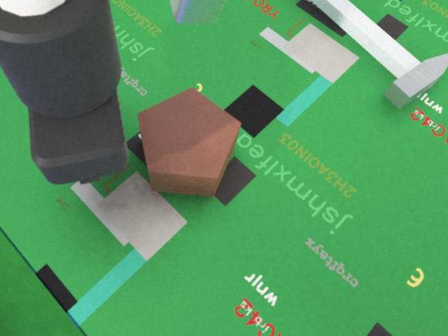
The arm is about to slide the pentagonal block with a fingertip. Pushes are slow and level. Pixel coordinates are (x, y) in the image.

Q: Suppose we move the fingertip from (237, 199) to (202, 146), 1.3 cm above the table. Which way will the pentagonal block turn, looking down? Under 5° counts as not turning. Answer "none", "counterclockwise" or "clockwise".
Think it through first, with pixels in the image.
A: In the image, it goes mostly up.
The center of mass is at (187, 144). Projected to the push's height, it's at (186, 148).
The push's line passes right of the center of mass.
Pushing up, right of the center of mass, turns it counterclockwise.
Answer: counterclockwise
